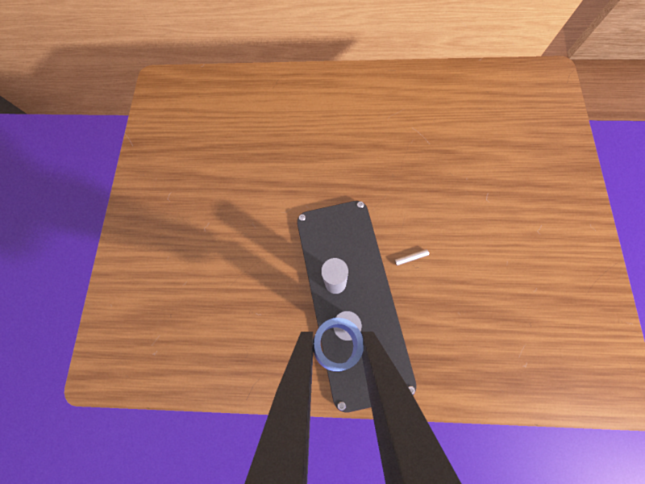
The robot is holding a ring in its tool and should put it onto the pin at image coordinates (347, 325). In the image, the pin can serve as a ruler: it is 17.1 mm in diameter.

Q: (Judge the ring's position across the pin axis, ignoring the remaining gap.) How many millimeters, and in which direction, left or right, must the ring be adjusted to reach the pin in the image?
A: 7.0 mm, right
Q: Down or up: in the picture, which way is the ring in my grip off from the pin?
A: down
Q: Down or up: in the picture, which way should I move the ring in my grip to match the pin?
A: up
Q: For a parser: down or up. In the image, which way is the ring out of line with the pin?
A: down
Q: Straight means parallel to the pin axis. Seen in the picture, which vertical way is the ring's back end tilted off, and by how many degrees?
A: Up, 9°
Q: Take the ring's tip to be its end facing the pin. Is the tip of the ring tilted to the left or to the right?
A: The tip is tilted to the left.
